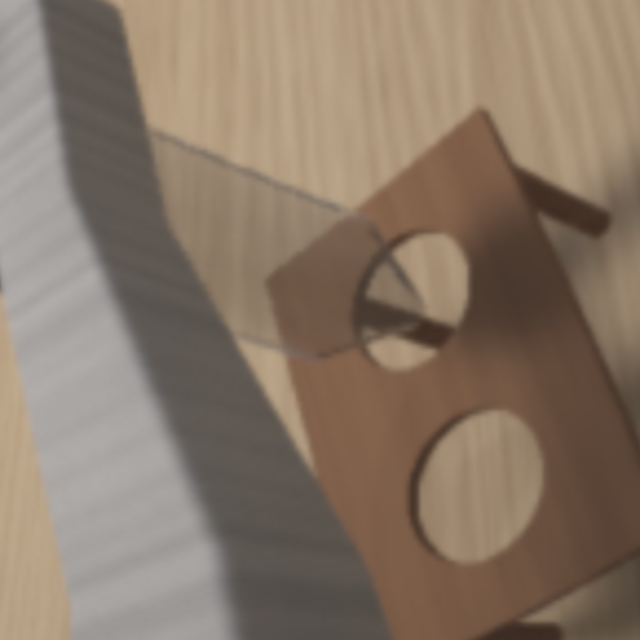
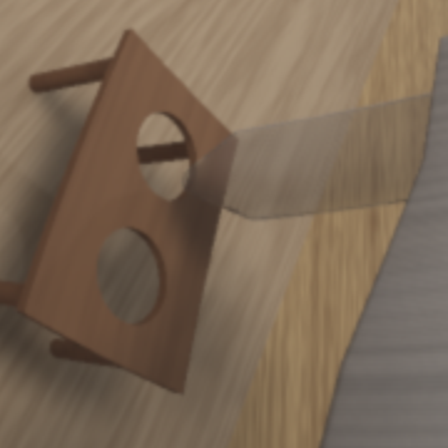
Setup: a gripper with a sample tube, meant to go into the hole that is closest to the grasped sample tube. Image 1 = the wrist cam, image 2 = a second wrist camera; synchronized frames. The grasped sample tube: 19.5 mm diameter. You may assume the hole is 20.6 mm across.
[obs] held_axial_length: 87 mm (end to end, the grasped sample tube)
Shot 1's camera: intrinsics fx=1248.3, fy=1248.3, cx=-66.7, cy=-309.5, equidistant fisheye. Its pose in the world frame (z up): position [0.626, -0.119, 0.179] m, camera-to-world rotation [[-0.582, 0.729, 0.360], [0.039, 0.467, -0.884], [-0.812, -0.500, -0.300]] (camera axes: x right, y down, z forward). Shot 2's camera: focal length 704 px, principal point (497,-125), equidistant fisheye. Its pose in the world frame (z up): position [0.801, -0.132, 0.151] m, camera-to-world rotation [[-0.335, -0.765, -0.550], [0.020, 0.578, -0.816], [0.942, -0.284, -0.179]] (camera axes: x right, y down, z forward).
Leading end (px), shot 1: (410,312)
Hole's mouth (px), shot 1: (408,298)
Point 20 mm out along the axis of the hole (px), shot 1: (316,265)
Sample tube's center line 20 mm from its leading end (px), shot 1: (312,279)
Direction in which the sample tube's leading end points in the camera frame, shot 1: [0.82, 0.49, 0.29]
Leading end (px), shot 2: (188,182)
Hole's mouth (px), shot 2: (168,155)
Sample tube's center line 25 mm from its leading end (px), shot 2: (279,170)
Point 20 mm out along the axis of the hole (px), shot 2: (236,146)
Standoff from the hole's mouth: 5.8 mm
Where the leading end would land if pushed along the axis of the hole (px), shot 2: (169,184)
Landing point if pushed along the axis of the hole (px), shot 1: (436,321)

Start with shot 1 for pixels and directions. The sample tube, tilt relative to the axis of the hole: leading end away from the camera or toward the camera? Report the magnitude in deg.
0°

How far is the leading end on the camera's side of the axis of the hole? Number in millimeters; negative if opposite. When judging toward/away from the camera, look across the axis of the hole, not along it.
6.3

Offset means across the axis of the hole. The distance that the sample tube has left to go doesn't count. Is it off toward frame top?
No

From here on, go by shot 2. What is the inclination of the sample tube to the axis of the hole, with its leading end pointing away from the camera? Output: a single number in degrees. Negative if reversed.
1
